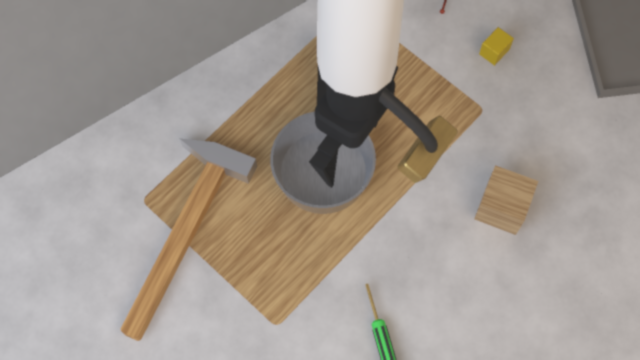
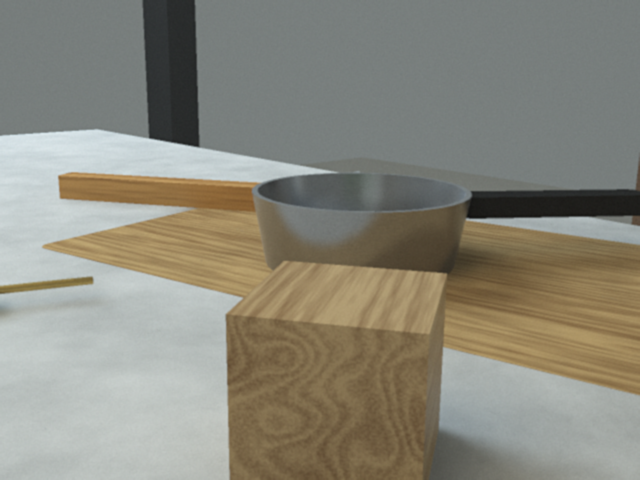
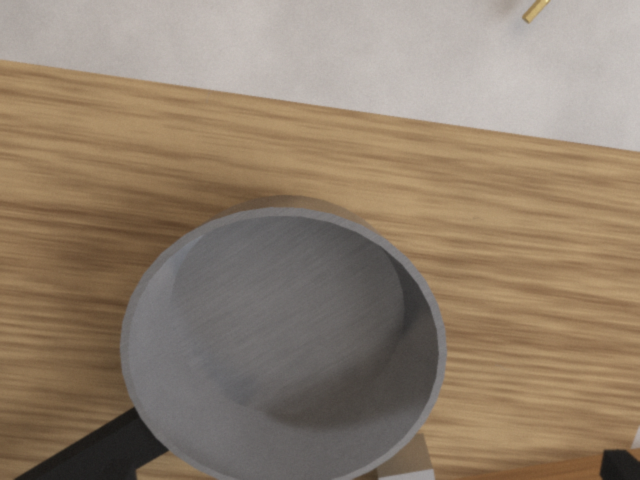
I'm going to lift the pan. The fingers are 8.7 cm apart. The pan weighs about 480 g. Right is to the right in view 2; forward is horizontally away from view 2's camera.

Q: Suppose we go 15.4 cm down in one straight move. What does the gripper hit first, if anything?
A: The pan
